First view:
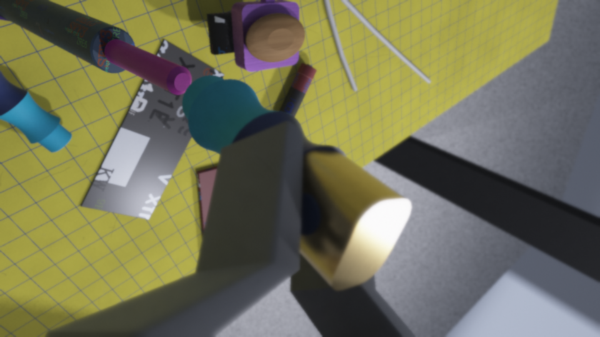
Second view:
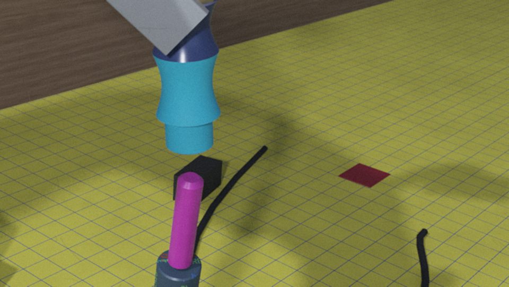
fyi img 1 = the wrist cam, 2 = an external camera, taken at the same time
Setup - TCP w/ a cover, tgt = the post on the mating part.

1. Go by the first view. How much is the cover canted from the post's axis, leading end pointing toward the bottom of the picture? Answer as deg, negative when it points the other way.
-9
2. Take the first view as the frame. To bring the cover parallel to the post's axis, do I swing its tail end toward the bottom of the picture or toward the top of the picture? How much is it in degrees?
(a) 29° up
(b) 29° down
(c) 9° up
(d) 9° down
c
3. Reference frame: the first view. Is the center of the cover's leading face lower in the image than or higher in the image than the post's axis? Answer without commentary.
Lower
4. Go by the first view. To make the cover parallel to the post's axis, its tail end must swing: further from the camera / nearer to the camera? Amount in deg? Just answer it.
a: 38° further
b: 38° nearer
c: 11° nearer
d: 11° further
d
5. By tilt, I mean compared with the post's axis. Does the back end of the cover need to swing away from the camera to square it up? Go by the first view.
Yes
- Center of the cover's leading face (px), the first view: (208, 101)
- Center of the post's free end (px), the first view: (182, 82)
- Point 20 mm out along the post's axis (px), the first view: (226, 102)
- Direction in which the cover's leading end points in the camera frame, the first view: [-0.58, -0.49, 0.65]
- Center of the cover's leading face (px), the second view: (189, 144)
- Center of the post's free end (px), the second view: (191, 177)
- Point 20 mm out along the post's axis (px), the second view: (197, 129)
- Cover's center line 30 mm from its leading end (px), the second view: (185, 56)
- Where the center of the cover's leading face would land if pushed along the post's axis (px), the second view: (185, 176)
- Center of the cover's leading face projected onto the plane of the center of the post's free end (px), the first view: (179, 87)
